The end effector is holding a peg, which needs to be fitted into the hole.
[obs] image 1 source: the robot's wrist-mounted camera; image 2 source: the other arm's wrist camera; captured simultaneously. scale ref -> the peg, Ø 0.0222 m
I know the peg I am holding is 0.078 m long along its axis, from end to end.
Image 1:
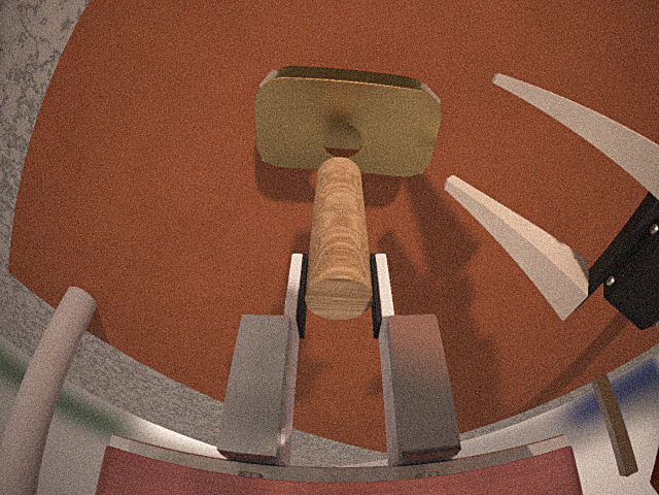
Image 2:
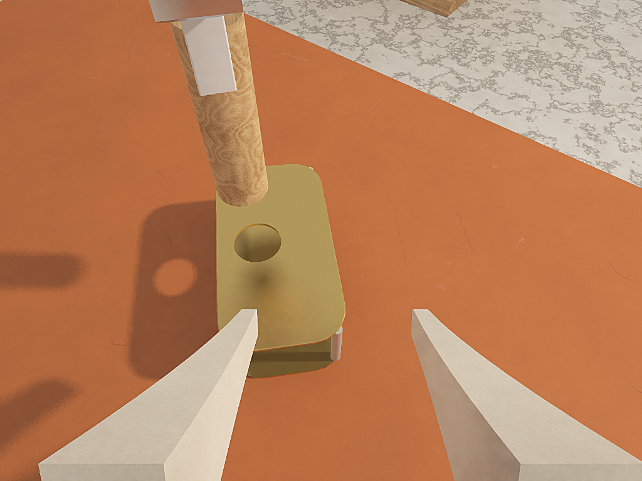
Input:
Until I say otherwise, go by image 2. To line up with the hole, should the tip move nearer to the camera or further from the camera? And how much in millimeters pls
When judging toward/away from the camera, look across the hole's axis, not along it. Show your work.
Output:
Image 2: tip at [242, 187], hole at [257, 242]
Image 1: tip at [338, 176], hole at [342, 141]
Let g be the gap along the axis, d the offset away from image 2's camera, and s the offset to the right in image 2
s ≈ -1.7 mm
In image 2 it looks 25.0 mm out along the axis: 0.59 g + 0.81 d = 25.0
In image 1 it looks -2.4 mm across the axis (right is positive): -1.0 d + 0.01 s = -2.4
Solving: g = 39.1 mm, d = 2.4 mm
Answer: nearer, 2.4 mm
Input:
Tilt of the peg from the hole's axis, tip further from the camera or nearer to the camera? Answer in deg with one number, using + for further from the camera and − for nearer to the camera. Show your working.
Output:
If it were straight, the peg would be seen about 43° from end-on
It's seen about 43° from end-on
Its rear end leans 43 - 43 = 0°
Answer: 0
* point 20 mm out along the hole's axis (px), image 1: [343, 156]
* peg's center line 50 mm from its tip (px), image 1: [338, 242]
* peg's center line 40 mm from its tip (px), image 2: [227, 113]
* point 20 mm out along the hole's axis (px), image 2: [252, 217]
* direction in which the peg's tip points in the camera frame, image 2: [-0.01, 0.58, 0.81]
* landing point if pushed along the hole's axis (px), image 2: [253, 239]
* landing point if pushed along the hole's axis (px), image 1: [339, 144]
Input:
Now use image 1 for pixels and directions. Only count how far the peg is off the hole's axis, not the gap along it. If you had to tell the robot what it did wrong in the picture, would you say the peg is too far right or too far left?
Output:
I'd say it's too far left.
